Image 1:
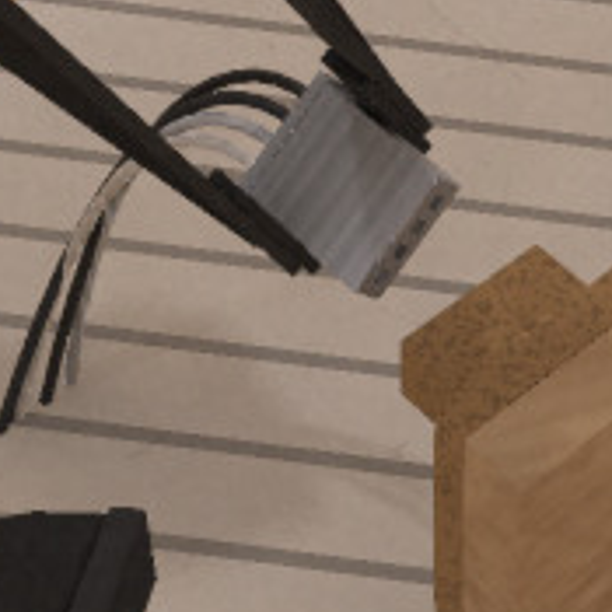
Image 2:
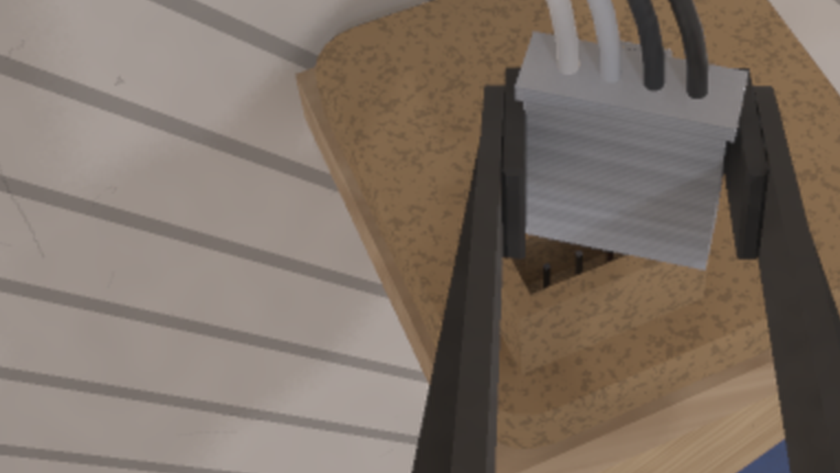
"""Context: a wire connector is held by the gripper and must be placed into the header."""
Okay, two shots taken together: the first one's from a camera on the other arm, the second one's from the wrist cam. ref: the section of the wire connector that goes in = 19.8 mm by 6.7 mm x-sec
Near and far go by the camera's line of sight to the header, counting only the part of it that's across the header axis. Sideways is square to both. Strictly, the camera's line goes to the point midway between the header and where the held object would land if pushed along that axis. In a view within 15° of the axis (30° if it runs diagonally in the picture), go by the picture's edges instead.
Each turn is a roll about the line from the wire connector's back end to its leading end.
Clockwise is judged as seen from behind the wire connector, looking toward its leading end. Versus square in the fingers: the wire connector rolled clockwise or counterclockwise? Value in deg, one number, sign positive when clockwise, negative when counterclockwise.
14
